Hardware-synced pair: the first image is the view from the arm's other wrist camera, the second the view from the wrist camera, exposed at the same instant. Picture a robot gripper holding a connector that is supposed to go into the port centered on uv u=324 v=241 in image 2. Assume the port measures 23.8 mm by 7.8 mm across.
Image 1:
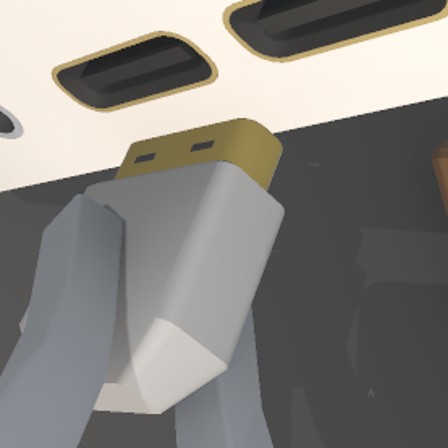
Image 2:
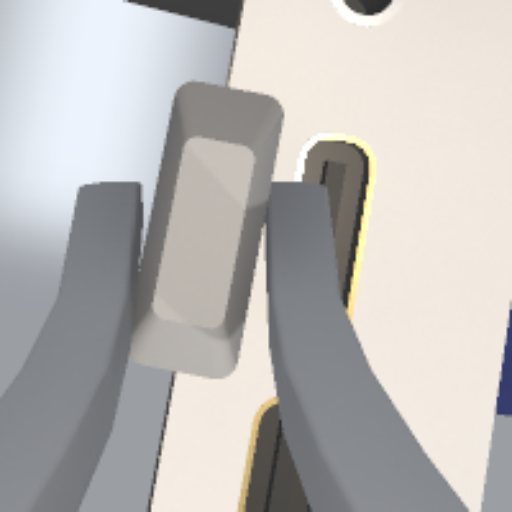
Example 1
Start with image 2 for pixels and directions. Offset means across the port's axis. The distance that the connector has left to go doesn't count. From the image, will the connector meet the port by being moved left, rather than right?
No
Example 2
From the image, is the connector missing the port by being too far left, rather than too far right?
Yes
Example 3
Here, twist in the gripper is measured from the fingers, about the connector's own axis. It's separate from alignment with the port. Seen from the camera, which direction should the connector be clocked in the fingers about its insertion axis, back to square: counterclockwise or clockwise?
counterclockwise
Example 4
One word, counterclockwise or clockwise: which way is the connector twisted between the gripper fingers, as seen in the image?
clockwise
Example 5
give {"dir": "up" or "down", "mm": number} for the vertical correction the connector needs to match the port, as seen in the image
{"dir": "down", "mm": 3.1}
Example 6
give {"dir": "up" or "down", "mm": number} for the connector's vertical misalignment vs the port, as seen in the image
{"dir": "up", "mm": 3.1}
